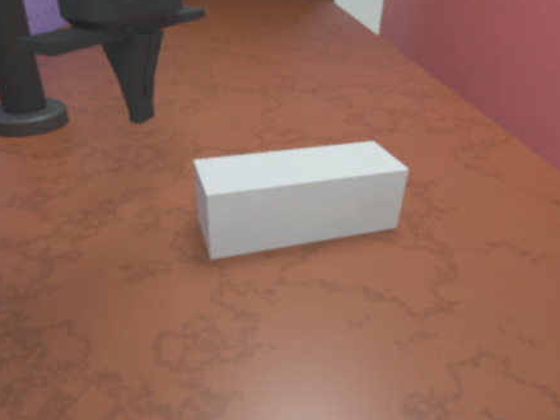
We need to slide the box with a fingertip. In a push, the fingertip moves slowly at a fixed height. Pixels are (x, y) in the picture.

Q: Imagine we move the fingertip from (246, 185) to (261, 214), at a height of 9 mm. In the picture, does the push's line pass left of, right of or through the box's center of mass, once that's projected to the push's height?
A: Left of it

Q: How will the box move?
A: It slides, and turns counterclockwise by about 25° (seen from above).
